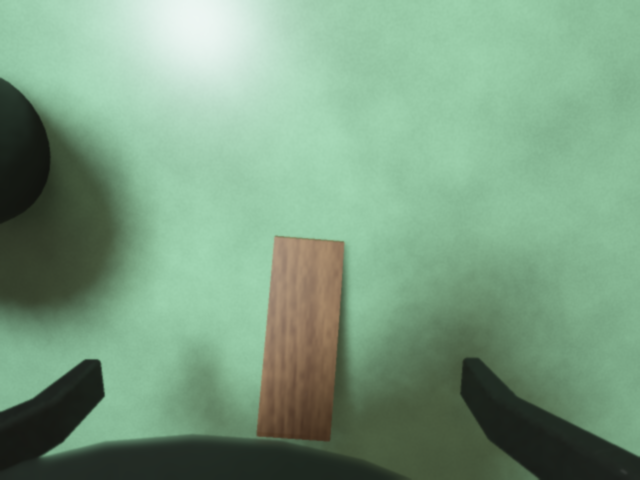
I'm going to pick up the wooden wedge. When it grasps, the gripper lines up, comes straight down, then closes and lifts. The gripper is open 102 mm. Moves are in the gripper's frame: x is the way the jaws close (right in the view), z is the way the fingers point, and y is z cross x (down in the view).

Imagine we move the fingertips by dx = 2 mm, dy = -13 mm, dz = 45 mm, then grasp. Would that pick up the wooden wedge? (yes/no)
yes

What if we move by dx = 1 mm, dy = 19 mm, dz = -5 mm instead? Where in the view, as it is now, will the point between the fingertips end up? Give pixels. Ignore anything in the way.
(286, 450)

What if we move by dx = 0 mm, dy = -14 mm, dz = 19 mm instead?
(287, 307)
